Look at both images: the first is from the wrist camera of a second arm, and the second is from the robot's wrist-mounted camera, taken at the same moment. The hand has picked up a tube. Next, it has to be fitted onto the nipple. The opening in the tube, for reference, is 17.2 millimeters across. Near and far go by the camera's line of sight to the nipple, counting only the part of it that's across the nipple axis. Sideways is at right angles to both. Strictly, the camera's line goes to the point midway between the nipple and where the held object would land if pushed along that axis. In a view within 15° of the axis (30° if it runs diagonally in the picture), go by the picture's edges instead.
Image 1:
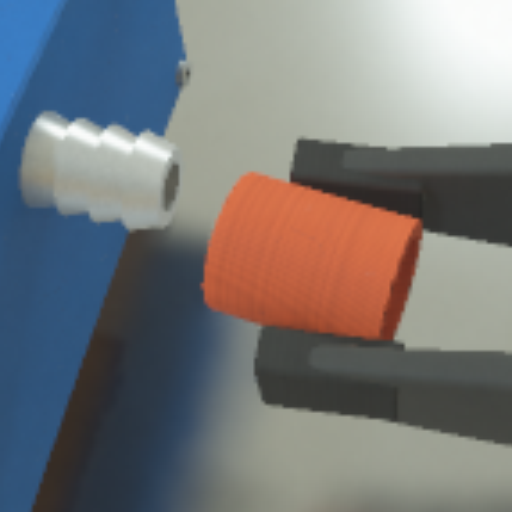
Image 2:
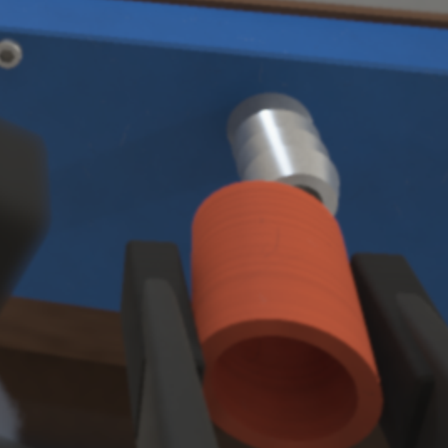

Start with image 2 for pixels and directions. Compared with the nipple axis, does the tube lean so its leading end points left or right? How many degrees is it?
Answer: right, 6.5°

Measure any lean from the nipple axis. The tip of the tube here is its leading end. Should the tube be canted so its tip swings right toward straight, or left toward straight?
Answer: Left

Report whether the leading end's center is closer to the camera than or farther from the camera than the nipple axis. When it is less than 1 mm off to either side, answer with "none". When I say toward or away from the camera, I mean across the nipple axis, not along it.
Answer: closer

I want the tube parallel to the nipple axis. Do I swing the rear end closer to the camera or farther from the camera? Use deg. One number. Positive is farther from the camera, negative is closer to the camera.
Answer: +3.2

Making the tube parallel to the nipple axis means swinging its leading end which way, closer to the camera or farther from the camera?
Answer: closer
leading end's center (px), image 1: (231, 240)
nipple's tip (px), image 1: (171, 187)
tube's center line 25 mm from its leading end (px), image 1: (385, 286)
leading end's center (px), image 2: (264, 238)
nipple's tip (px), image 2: (297, 204)
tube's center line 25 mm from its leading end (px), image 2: (280, 373)
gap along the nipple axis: 13 mm
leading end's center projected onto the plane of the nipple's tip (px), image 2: (249, 186)
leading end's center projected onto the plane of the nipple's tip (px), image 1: (152, 223)

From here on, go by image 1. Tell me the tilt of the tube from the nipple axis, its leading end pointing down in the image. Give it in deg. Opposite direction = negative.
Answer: -6.2

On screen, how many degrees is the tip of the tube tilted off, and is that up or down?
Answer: 6.2°, up
